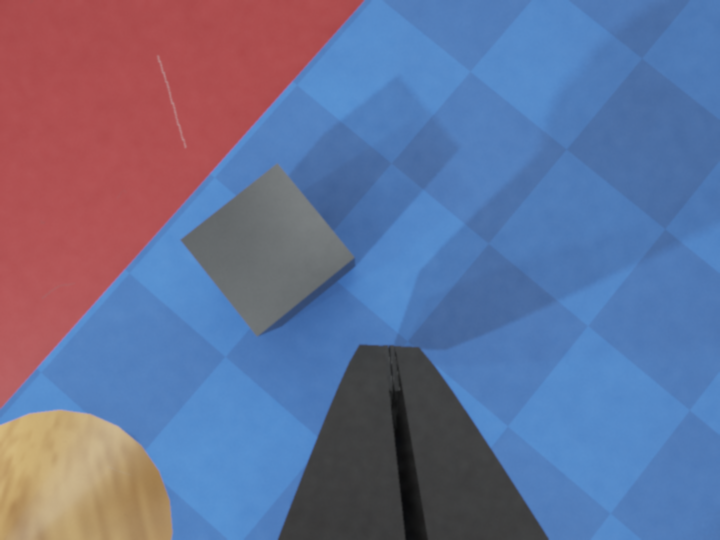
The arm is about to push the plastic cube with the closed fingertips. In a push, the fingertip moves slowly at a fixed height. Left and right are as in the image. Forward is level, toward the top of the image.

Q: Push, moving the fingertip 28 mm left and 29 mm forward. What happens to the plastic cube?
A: It slides along with almost no turn.

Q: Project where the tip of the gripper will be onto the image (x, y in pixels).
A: [297, 273]
